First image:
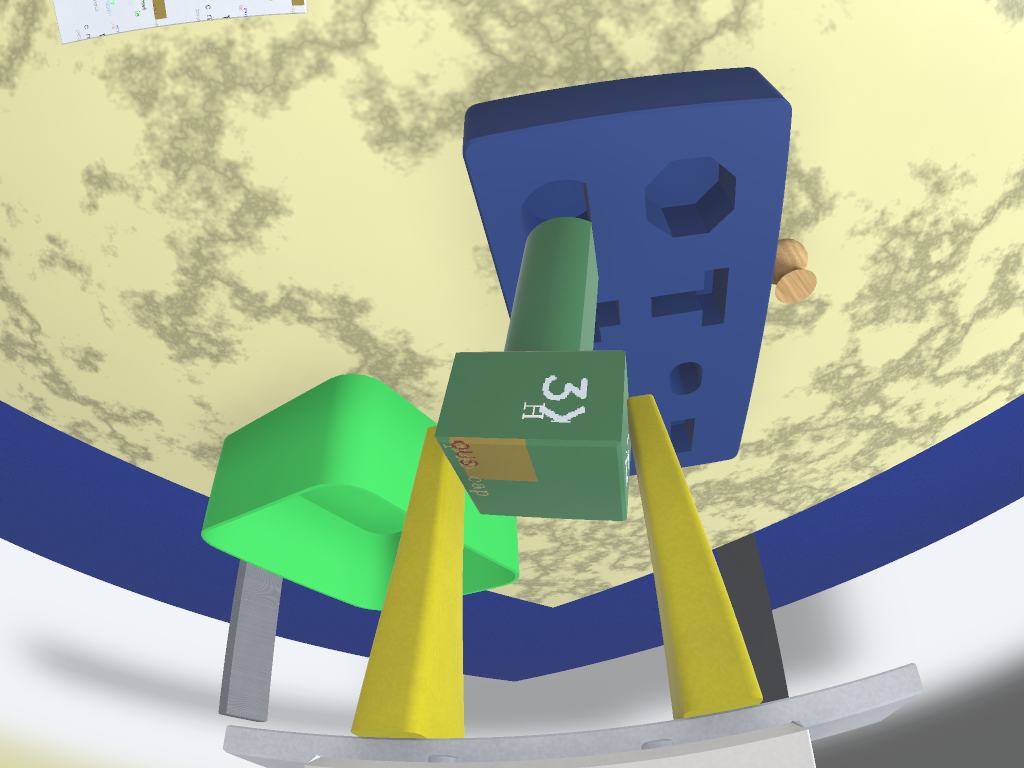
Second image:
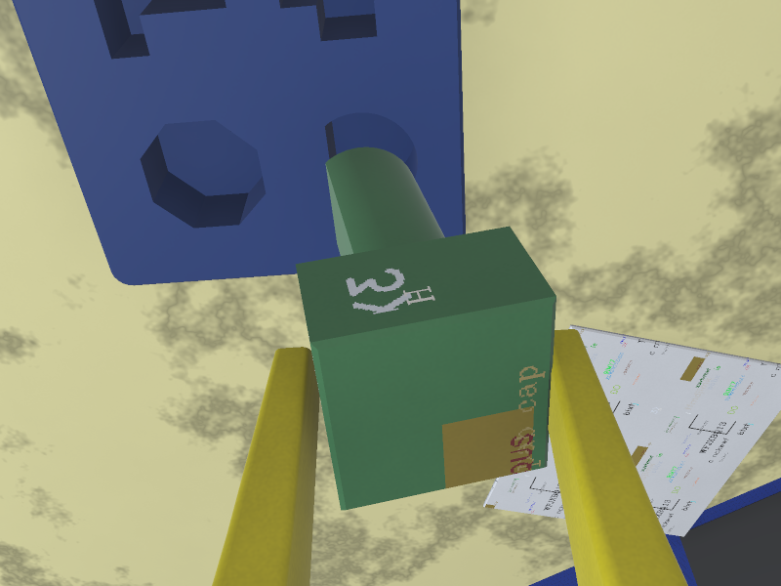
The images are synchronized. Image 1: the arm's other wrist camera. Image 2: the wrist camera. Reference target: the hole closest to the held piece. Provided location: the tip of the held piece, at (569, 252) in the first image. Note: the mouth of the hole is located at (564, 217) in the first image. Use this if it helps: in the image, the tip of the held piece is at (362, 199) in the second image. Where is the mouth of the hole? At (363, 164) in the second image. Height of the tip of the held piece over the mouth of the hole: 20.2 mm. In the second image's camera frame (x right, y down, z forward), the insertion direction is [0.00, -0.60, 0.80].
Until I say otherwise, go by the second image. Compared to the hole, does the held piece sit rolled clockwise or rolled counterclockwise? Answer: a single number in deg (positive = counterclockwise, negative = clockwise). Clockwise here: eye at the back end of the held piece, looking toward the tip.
0.0
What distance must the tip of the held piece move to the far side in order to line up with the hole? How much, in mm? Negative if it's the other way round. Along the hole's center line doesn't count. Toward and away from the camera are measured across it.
0.1
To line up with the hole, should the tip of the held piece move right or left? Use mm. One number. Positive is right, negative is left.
-0.3
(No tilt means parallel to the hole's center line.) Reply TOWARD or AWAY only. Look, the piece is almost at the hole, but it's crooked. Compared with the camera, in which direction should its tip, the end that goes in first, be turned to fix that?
TOWARD
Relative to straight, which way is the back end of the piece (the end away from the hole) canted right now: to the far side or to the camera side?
Camera side
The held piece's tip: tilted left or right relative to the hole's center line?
left
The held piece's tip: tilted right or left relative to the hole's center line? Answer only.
left
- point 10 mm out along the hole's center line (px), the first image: (567, 233)
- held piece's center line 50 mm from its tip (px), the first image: (554, 372)
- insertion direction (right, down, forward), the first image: [-0.04, -0.78, 0.63]
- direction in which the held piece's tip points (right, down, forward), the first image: [0.15, -0.81, 0.57]
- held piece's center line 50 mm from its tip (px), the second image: (401, 304)
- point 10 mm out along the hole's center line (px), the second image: (362, 181)
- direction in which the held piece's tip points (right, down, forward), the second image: [-0.19, -0.56, 0.80]
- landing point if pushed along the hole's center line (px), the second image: (364, 164)
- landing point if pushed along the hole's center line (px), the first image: (563, 217)
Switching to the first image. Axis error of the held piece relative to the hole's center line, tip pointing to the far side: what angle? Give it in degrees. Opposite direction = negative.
-1.2
